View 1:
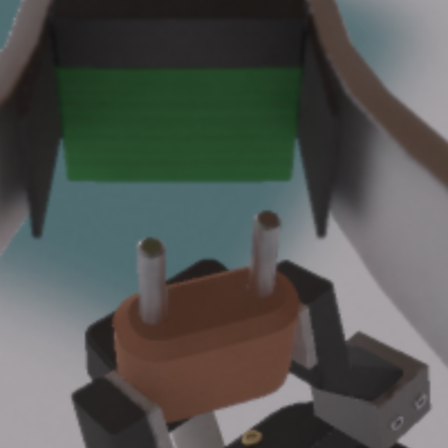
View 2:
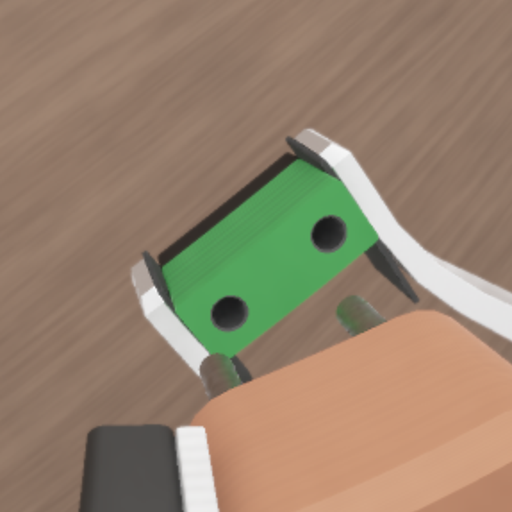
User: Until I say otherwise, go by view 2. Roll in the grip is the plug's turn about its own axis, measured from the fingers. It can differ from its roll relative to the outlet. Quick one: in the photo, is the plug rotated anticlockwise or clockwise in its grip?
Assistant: It's rotated anticlockwise in its grip.
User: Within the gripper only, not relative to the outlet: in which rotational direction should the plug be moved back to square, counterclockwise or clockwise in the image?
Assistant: Clockwise
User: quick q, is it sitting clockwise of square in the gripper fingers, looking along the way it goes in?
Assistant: no
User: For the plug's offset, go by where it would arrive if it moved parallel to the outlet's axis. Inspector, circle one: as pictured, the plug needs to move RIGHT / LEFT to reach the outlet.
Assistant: Right
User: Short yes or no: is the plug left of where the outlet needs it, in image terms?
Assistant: Yes
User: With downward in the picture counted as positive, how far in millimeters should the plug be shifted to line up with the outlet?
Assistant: -3.2 mm
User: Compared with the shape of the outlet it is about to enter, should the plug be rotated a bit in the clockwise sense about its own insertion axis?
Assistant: No
